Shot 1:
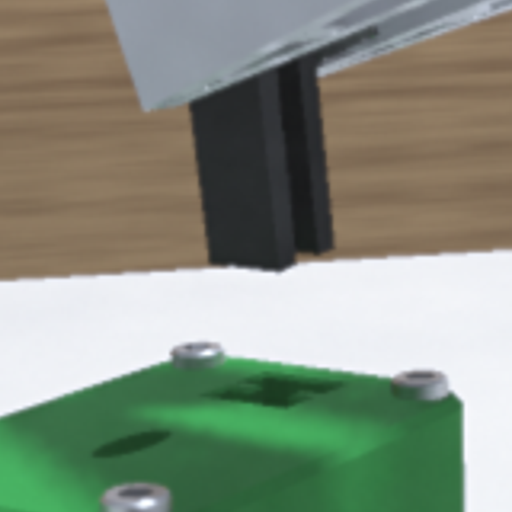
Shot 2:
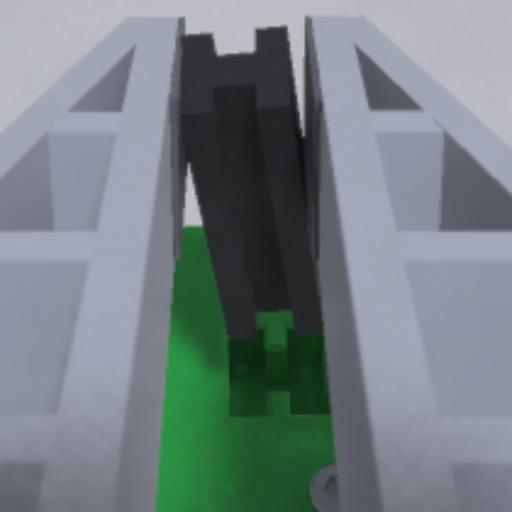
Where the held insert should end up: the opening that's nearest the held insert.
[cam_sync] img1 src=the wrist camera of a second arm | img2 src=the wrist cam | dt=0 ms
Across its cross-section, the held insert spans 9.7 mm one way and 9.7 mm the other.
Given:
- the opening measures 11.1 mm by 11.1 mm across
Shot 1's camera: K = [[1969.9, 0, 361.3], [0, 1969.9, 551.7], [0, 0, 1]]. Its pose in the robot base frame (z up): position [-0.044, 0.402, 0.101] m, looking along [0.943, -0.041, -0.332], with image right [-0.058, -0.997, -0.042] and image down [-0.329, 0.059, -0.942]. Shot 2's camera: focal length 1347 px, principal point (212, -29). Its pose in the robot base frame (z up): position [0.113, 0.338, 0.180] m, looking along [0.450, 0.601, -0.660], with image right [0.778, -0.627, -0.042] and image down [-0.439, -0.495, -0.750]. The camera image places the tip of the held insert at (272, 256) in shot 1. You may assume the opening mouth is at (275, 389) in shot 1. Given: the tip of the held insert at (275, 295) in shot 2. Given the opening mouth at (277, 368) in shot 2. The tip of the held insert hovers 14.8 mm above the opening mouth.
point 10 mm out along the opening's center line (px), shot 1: (269, 300)
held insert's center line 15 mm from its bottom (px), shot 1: (256, 117)
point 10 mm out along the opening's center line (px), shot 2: (276, 316)
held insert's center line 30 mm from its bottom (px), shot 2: (239, 102)
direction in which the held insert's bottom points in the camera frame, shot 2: [0.14, 0.74, 0.66]
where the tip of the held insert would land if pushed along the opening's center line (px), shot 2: (276, 374)
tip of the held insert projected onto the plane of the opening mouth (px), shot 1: (280, 390)
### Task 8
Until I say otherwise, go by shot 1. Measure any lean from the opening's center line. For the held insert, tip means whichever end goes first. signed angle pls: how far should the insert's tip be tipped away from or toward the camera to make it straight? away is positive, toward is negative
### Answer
-4.6°
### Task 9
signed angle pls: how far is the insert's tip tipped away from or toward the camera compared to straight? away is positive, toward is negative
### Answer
+4.6°
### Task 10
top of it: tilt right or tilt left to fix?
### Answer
right
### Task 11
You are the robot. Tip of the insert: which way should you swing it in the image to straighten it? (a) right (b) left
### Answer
b
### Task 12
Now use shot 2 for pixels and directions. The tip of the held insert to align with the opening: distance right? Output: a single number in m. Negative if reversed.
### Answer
0.0000
